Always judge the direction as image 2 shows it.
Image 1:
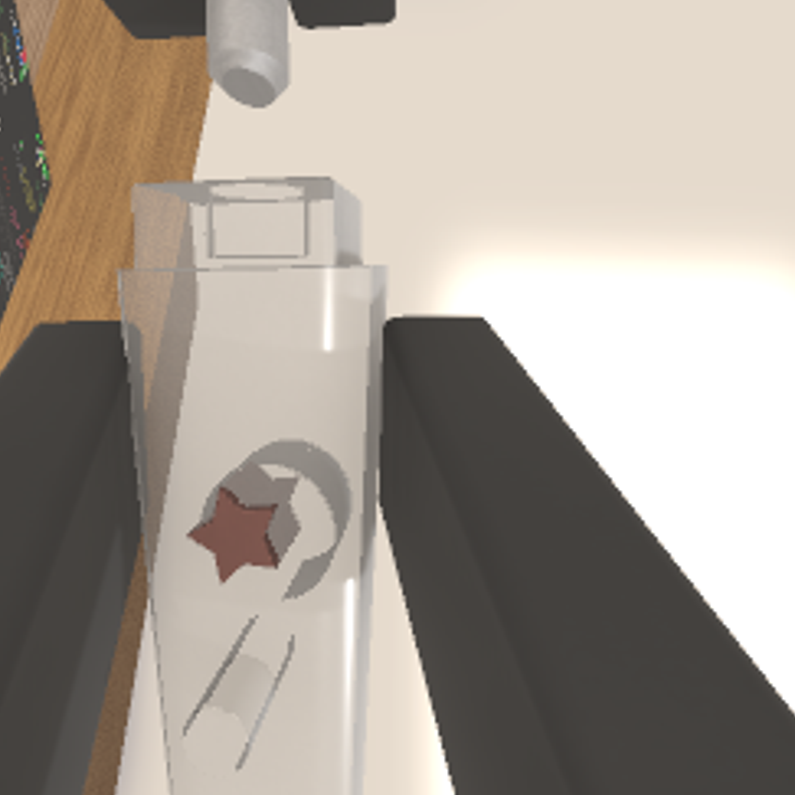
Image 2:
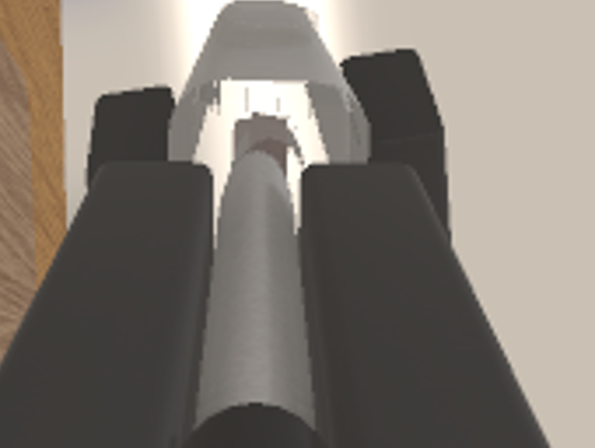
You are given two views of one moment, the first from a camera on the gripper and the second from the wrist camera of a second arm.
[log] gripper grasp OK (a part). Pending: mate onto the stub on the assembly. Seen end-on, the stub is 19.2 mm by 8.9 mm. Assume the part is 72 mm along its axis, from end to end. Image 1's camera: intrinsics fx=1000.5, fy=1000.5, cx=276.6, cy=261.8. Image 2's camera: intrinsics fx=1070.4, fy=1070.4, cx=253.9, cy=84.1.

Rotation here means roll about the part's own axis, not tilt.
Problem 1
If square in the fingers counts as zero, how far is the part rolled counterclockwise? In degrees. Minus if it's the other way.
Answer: -11
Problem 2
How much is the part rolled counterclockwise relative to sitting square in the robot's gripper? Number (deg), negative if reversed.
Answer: -11
